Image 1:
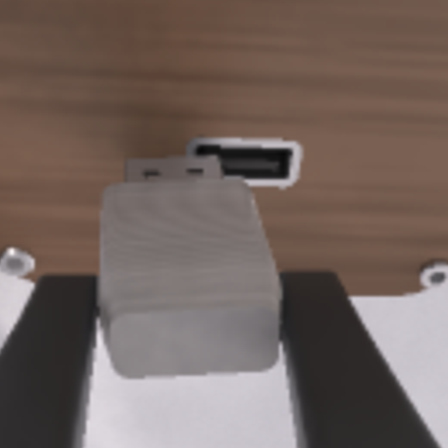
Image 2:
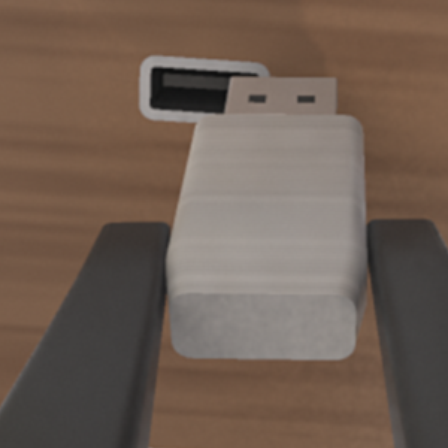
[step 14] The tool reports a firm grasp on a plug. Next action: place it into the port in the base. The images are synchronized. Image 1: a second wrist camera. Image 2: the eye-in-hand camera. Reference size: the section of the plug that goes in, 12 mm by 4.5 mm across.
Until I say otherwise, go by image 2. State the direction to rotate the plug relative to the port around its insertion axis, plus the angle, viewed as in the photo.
clockwise, 4°
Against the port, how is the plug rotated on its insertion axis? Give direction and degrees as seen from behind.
Anticlockwise 4°
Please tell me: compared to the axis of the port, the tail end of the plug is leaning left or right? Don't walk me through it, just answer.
left
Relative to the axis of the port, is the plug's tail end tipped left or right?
left
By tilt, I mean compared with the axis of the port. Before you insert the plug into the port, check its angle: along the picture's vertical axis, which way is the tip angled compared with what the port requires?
Up
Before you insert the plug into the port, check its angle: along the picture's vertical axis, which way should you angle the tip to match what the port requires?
Down
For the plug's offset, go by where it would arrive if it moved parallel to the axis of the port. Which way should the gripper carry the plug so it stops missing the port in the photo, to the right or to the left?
It should carry it to the left.
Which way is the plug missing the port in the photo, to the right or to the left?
It's missing it to the right.
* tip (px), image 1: [171, 173]
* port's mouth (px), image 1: [242, 162]
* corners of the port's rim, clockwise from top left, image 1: [195, 144], [293, 148], [288, 179], [193, 176]
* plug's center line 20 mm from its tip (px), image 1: [180, 238]
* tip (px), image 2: [284, 94]
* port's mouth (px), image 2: [204, 91]
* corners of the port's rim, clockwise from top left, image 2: [150, 65], [259, 73], [257, 116], [149, 109]
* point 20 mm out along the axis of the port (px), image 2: [190, 125]
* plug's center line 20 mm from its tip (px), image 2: [275, 184]
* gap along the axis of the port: 2 mm
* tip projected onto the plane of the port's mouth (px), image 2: [284, 91]
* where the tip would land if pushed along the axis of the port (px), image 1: [171, 163]
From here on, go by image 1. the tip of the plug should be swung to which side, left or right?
right
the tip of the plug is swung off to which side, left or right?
left
